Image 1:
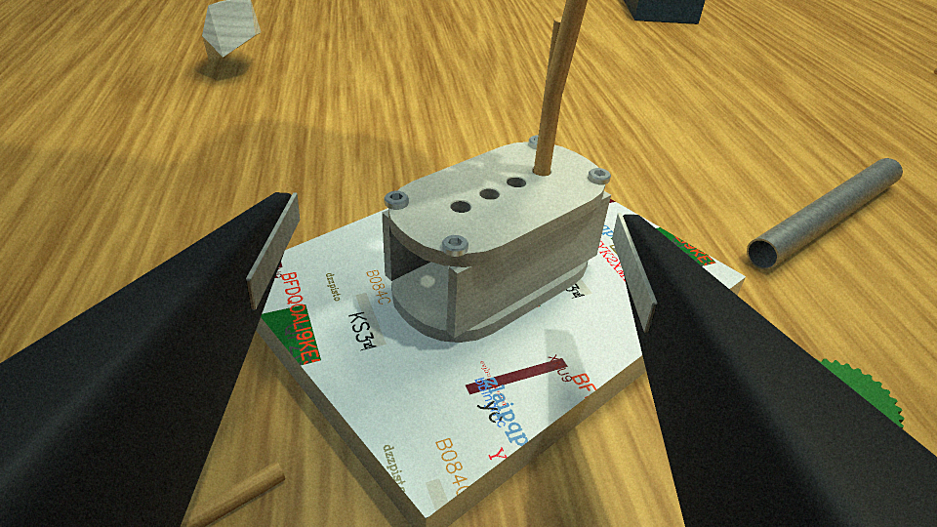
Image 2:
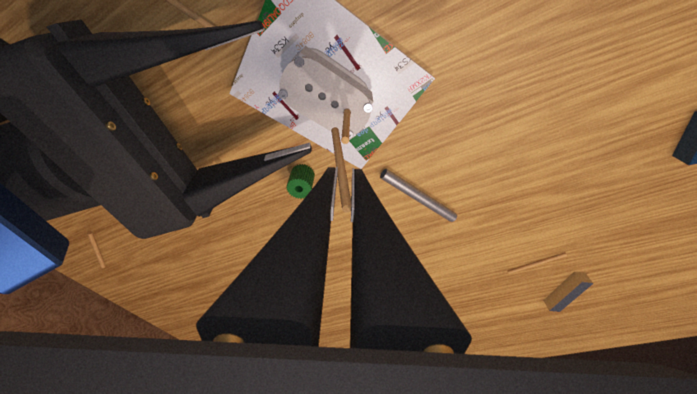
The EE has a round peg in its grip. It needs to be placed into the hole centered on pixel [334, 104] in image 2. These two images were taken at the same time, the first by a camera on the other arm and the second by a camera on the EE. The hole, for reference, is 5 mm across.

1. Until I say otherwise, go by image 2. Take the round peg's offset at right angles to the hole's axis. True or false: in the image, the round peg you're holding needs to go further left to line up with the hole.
True

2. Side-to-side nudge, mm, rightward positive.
-2.5 mm

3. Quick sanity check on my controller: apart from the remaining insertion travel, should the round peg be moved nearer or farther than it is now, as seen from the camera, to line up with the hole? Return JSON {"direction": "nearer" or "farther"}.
{"direction": "nearer"}

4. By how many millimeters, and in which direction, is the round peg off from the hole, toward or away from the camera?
5.5 mm away from the camera

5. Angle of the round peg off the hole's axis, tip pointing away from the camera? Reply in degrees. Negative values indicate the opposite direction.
-4

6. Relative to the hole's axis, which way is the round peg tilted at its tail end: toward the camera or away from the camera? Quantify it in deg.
Away, 4 degrees

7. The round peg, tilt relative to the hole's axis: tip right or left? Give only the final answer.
Left

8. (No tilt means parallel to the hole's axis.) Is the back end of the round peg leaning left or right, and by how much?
Right, 9°

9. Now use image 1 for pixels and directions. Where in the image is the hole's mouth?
[516, 181]

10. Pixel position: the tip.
[553, 90]

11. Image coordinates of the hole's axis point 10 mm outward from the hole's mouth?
[520, 146]

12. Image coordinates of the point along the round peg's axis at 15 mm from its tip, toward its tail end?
[571, 22]

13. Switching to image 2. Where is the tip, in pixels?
[335, 130]

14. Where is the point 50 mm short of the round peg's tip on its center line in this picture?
[344, 188]

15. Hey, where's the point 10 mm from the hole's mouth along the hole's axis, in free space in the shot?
[333, 110]

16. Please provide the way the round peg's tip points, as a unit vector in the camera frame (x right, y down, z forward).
[-0.12, -0.69, 0.72]

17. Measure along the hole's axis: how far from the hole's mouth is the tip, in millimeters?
24.8 mm

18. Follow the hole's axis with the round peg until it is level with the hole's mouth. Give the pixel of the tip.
[337, 113]

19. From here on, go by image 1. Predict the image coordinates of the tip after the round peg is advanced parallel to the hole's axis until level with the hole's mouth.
[540, 183]

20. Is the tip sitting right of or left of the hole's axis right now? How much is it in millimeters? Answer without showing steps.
Right, 6.0 mm
